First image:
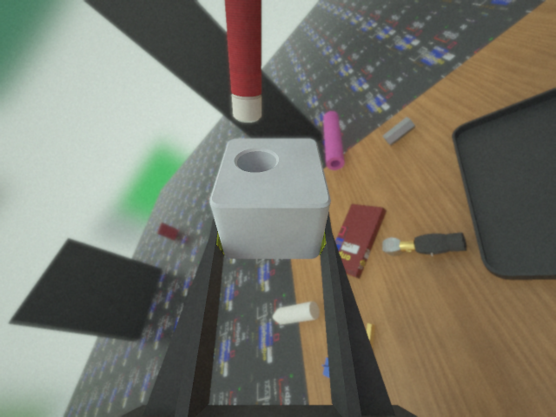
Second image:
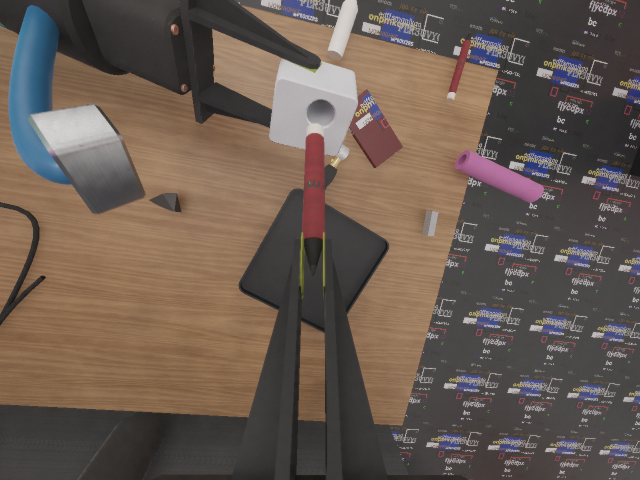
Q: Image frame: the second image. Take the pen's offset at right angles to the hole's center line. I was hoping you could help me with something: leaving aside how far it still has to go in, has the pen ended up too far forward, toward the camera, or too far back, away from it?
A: forward
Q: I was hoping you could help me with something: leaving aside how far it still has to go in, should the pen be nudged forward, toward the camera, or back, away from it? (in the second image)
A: back
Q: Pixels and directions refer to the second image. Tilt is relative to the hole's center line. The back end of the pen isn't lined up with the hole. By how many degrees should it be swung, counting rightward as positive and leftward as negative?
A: -2°
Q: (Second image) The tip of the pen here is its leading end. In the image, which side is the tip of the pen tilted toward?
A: Left
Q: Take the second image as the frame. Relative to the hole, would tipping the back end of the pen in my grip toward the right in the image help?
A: No
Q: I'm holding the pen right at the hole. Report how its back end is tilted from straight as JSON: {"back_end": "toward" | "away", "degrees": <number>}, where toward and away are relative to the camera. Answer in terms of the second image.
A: {"back_end": "away", "degrees": 3}
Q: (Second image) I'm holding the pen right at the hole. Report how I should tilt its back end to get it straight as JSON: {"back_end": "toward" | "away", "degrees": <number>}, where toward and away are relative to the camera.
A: {"back_end": "toward", "degrees": 3}
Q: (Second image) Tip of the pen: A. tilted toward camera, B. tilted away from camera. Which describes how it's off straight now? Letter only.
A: A
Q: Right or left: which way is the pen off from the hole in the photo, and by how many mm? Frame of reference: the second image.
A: Left, 3 mm
